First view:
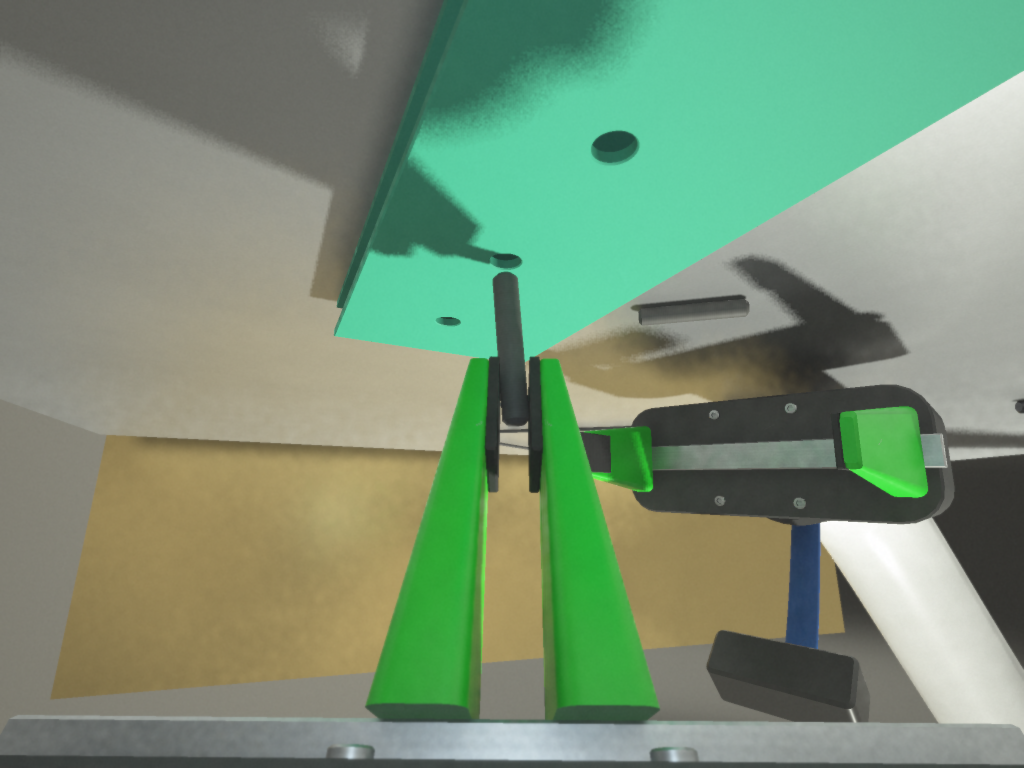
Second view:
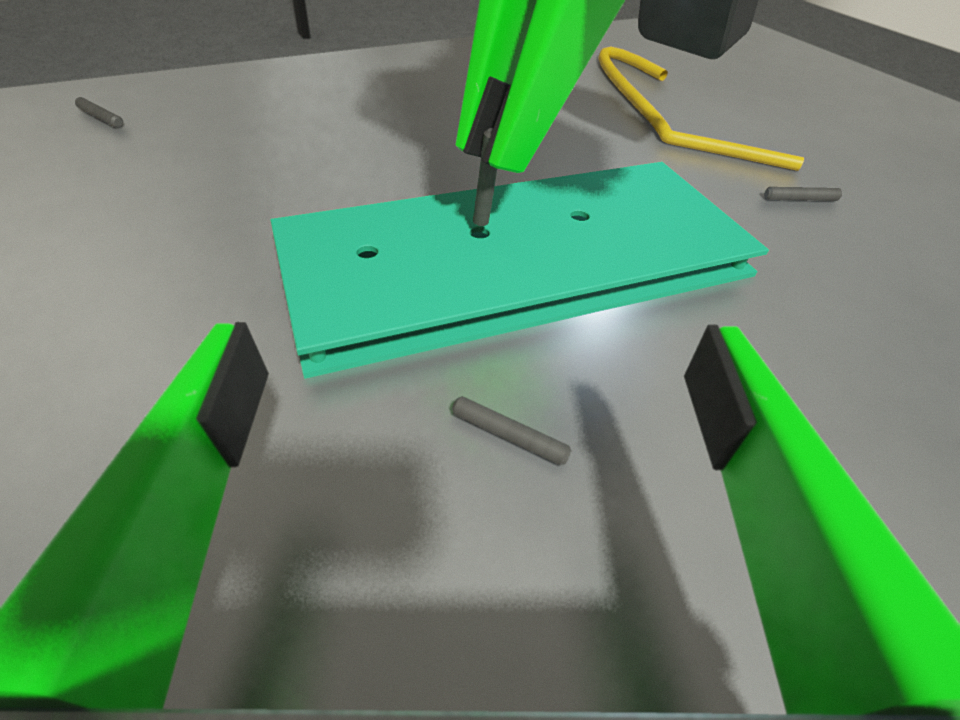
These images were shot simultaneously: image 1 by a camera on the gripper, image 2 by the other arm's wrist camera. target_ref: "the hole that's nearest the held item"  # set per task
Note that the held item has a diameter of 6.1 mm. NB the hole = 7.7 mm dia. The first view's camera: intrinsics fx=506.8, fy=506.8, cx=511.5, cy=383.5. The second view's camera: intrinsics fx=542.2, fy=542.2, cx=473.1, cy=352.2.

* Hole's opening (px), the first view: [505, 261]
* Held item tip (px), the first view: [504, 275]
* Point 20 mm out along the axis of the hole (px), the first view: [504, 340]
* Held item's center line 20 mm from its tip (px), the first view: [510, 354]
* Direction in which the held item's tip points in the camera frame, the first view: [-0.07, -0.96, 0.26]
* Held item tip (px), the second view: [480, 223]
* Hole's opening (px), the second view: [479, 232]
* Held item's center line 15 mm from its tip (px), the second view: [485, 188]
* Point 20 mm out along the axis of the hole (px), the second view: [482, 184]
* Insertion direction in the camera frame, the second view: [-0.05, 0.69, 0.72]
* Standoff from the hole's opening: 3.7 mm
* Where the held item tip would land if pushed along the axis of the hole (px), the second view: [479, 231]
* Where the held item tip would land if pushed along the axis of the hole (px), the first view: [505, 261]

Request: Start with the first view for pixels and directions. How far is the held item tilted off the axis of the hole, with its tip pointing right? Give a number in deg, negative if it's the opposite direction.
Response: -4.6

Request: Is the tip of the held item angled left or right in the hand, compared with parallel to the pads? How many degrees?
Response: Left, 4.6°

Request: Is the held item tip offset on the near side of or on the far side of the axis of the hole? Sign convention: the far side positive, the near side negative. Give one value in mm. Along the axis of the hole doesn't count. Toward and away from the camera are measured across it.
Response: -0.2
